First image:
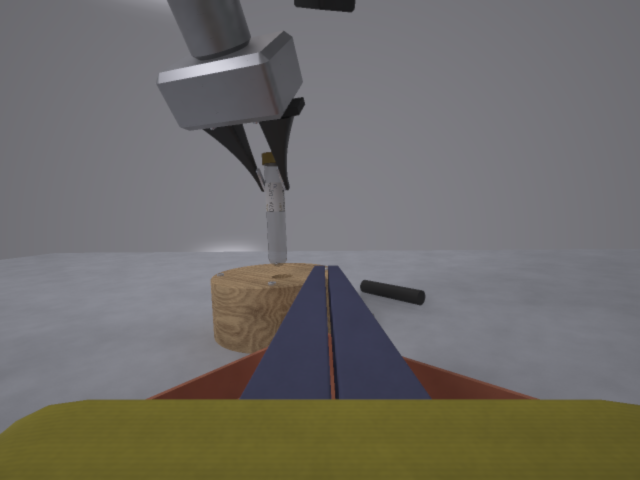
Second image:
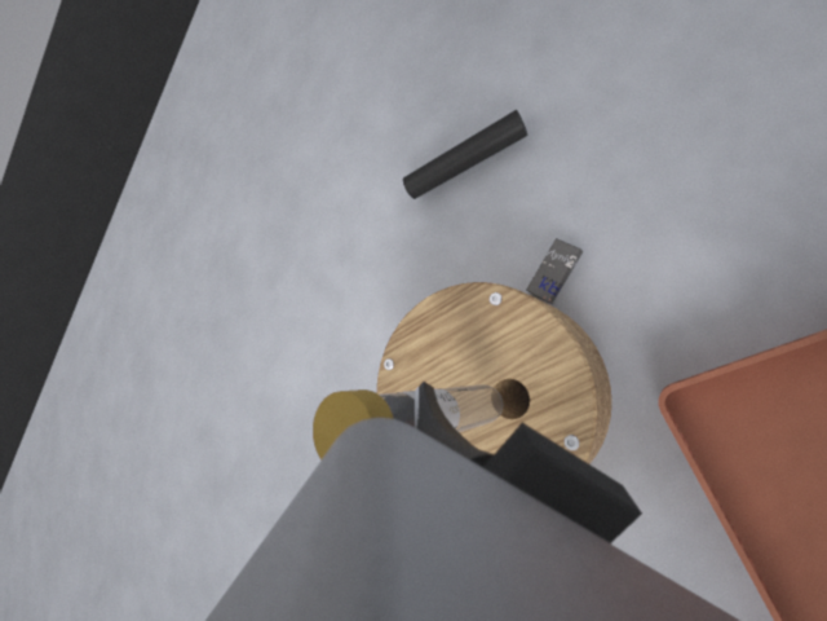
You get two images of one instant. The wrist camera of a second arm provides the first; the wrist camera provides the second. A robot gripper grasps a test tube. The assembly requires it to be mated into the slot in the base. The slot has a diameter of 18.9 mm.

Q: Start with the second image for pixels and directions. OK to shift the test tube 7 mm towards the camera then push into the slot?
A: Yes. It's already straight, so go ahead.
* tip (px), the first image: (278, 266)
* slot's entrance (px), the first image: (282, 276)
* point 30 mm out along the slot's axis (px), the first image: (280, 243)
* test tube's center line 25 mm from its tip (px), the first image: (277, 238)
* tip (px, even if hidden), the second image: (490, 402)
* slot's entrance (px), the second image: (510, 398)
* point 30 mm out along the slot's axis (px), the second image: (485, 404)
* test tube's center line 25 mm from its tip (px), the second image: (467, 407)
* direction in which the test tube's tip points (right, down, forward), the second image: [0.54, 0.12, 0.84]
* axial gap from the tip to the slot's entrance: 8 mm
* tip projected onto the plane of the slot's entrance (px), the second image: (497, 401)
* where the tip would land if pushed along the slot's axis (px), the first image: (278, 275)
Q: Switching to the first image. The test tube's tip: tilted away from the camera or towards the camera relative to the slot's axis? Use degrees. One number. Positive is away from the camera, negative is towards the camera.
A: 0
